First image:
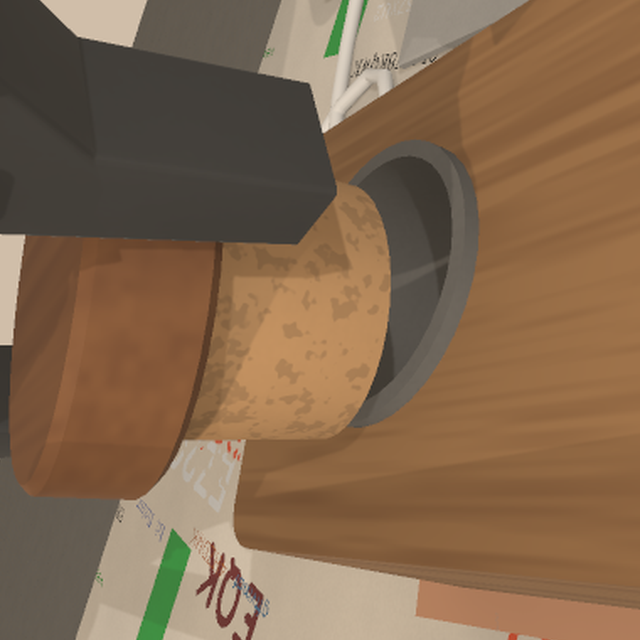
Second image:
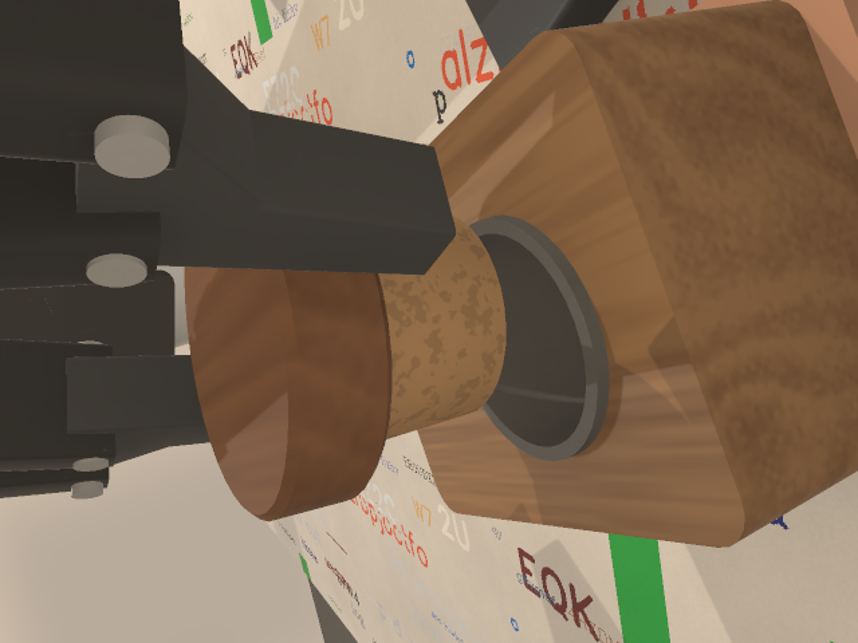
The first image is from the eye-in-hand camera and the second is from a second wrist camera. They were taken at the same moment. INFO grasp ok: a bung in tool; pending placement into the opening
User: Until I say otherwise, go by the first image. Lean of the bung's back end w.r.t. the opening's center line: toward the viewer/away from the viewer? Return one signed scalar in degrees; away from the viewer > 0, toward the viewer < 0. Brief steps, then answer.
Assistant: If it were straight, the bung would be seen about 62° from end-on
It's seen about 65° from end-on
Its back end leans 65 - 62 = 3° away from the viewer, so its leading end points toward the viewer
So: 3

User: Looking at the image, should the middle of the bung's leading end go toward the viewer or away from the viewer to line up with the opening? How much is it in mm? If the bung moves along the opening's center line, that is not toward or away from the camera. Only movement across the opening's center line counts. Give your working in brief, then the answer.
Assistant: The first image: leading end at (327, 311), opening at (368, 279)
The second image: leading end at (445, 315), opening at (511, 341)
Let g be the gap along the axis, d the offset away from the first image's camera, and s the offset downward in the first image
s ≈ 5.0 mm
In the first image it looks 3.2 mm out along the axis: 0.87 g + 0.5 d - 0.01 s = 3.2
In the second image it looks 7.5 mm out along the axis: 0.86 g - 0.48 d - 0.19 s = 7.5
Solving: g = 6.8 mm, d = -5.4 mm
So: 5.4 mm away

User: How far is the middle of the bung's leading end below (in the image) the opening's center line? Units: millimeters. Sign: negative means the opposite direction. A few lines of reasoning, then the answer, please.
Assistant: Leading end at (327, 311), opening at (368, 279)
Gap along the axis ≈ 6.9 mm
Pushed straight in, it lands at (377, 327)
Its miss has a component of 42.6 px toward the bottom of the picture
Scale that way ≈ 8.45 px/mm
Offset = 42.6 / 8.45 = 5.0 mm
So: 5.0

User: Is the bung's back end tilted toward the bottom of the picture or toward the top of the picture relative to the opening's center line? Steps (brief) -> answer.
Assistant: Leading end at (327, 311)
30 mm back along its center line: (56, 276)
If it were straight, that would be at (70, 227)
The difference has a component of 51.1 px toward the bottom of the picture
At about 10.1 px/mm, that's 51.1 / 10.1 = 5.1 mm
Its back end leans asin(5.1 / 30) = 10° that way, so its leading end points toward the top of the picture
So: down
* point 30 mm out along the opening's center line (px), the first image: (137, 198)
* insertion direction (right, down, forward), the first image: [0.85, 0.28, 0.44]
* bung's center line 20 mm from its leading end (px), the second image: (314, 333)
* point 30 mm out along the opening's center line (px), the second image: (315, 411)
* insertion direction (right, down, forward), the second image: [0.86, -0.28, 0.43]
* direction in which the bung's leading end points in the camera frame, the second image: [0.86, -0.12, 0.50]
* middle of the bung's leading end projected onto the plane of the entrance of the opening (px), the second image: (485, 302)

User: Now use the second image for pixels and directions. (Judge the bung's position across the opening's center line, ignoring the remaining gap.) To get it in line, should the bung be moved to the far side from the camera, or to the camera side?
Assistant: To the camera side, 3.5 mm.

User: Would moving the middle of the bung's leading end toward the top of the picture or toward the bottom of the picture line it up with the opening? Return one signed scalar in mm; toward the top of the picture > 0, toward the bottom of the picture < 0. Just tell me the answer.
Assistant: -6.6

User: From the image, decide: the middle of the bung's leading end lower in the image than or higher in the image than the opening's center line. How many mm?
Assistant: 6.6 mm higher
